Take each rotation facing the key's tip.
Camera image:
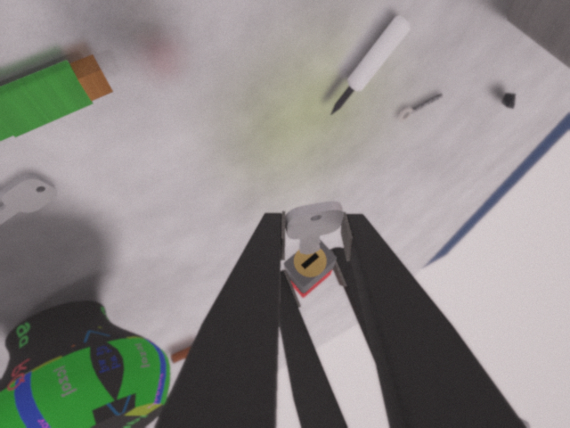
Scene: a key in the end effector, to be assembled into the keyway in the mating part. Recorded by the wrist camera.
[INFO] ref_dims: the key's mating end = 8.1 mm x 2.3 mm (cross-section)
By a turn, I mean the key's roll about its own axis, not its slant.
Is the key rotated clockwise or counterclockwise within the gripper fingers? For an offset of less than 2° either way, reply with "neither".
clockwise
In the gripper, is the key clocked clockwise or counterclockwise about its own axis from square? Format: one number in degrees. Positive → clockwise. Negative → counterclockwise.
12
